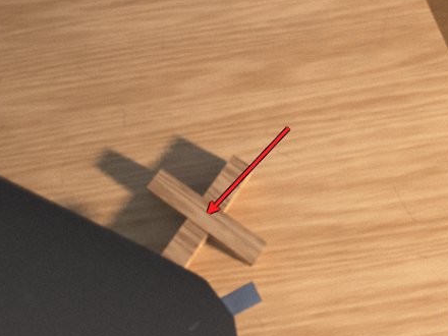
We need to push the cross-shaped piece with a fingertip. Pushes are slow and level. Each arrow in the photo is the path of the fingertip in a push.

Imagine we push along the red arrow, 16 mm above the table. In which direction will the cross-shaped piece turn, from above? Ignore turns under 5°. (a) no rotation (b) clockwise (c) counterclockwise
a
